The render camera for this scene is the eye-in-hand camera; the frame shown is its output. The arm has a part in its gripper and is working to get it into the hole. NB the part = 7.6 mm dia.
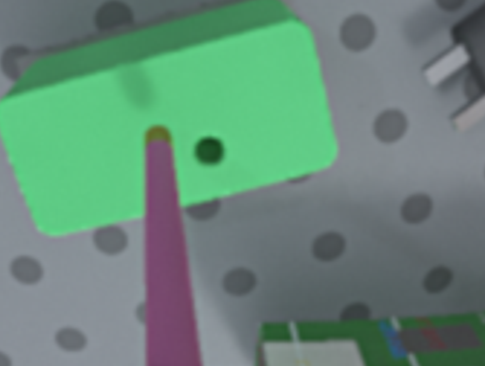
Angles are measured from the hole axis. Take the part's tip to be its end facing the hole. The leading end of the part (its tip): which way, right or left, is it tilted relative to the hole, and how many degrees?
Left, 3°
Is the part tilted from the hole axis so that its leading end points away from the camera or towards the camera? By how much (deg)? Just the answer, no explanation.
0 degrees
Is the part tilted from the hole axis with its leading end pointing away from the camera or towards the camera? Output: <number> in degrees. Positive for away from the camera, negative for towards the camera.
0
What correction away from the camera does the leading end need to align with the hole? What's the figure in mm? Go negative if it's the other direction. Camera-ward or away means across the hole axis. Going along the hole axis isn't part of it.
+6.6
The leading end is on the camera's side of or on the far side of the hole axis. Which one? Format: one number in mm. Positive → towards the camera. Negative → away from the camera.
+6.6
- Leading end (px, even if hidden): (157, 137)
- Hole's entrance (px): (209, 151)
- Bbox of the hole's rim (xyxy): [194, 136, 224, 165]
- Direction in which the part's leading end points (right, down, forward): [-0.06, -0.25, 0.97]
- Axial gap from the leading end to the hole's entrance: 6.1 mm
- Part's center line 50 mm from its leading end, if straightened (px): (149, 227)
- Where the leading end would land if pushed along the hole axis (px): (158, 129)
